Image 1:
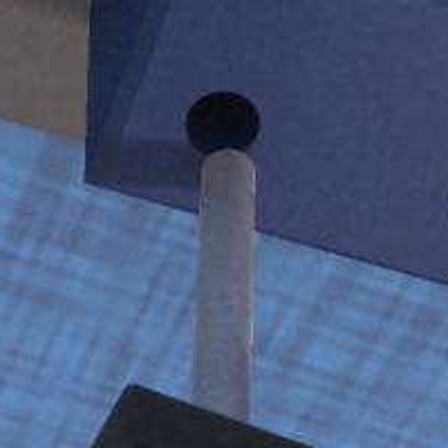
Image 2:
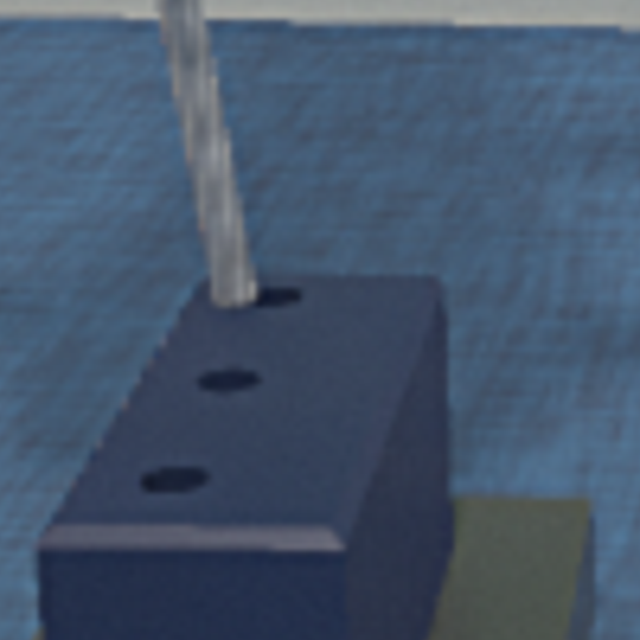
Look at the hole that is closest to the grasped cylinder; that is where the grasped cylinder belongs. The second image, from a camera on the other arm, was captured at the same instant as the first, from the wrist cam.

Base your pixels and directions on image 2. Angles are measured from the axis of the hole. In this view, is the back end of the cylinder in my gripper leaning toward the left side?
Yes

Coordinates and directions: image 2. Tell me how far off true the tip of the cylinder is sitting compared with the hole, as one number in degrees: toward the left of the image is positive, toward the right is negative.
-7°

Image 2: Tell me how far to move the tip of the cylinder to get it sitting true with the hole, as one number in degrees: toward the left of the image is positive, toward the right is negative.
7°

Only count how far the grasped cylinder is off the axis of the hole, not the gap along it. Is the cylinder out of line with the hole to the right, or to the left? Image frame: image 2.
left

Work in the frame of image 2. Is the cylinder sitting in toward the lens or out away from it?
in

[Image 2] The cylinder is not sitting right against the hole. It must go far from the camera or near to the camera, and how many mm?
Far from the camera, by 1.1 mm.

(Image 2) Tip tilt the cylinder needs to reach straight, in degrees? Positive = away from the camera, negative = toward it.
+3°

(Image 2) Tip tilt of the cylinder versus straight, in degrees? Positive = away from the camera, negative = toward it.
-3°
